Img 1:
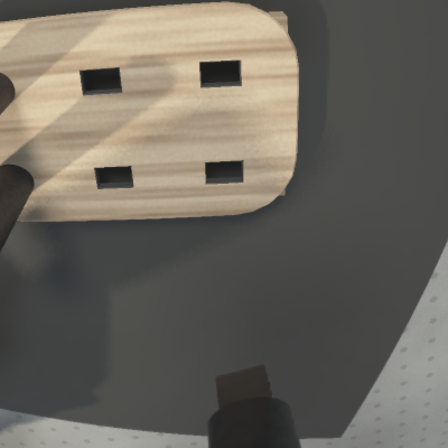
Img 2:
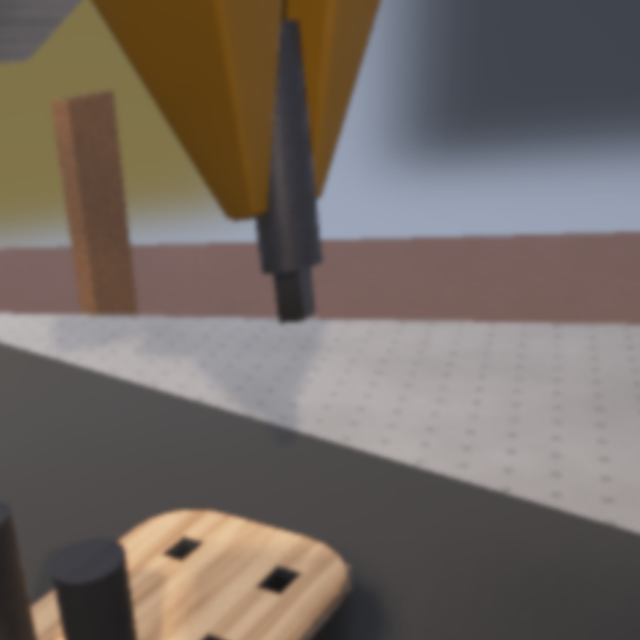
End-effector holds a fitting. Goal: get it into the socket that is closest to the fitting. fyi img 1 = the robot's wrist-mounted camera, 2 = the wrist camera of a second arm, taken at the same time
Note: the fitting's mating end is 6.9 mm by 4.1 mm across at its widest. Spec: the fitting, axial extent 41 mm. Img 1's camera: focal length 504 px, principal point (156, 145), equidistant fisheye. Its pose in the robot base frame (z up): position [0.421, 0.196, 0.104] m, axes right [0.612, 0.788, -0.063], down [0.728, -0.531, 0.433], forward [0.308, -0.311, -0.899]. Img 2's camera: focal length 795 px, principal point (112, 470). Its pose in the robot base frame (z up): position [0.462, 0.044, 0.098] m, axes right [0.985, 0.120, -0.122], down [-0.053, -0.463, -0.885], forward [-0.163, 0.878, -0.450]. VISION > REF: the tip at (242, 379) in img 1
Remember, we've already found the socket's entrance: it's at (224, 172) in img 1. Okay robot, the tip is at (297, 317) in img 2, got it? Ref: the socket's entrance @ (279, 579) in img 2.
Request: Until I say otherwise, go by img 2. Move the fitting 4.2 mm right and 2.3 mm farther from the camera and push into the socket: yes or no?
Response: No. That move goes the wrong way. Tilt the fitting's back end 5.0° right and 6.4° closer to the camera, pivoting on its tip. Roll it 13.7° clockwise, as seen from its back end. Shift the fitting 4.2 mm left and 2.3 mm farther from the camera. Then guide it straight in.

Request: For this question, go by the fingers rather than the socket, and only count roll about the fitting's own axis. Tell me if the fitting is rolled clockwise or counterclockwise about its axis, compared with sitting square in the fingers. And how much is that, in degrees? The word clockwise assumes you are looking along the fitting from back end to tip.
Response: 20.0° counterclockwise
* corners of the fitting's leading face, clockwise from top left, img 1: (215, 376), (263, 363), (269, 382), (222, 394)
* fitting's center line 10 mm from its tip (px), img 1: (251, 433)
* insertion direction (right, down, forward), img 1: [0.06, -0.43, 0.90]
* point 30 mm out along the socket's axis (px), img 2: (274, 437)
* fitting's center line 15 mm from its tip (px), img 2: (286, 219)
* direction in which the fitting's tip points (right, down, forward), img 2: [0.19, 0.93, 0.33]
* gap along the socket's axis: 51.6 mm
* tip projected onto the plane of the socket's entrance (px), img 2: (302, 586)
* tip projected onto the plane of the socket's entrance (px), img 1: (225, 191)
